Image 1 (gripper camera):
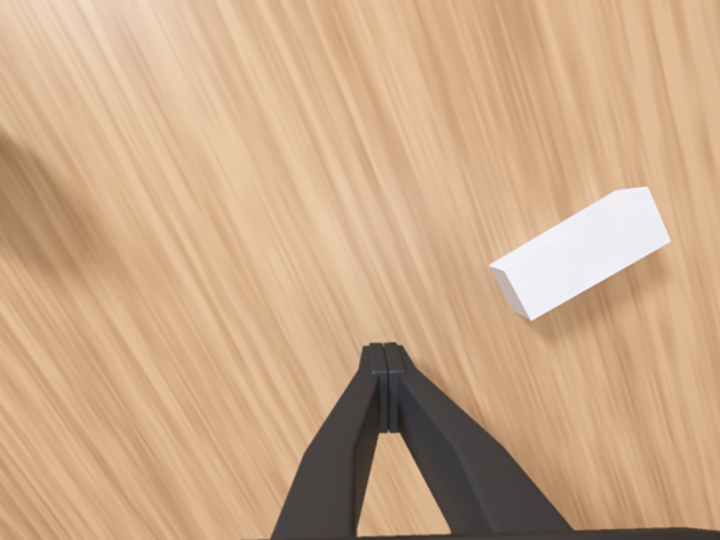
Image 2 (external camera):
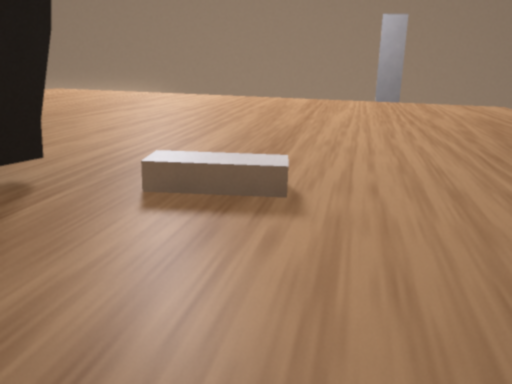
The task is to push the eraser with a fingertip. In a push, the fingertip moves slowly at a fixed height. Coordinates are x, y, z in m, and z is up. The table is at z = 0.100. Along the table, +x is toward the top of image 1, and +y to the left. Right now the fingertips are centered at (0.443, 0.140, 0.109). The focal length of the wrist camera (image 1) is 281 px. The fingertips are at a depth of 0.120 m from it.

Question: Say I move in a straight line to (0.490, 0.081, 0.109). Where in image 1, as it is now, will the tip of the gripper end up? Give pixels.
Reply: (529, 260)

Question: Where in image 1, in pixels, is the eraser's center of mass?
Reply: (574, 254)

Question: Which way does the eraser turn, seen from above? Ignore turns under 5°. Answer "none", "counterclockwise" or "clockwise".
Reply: clockwise
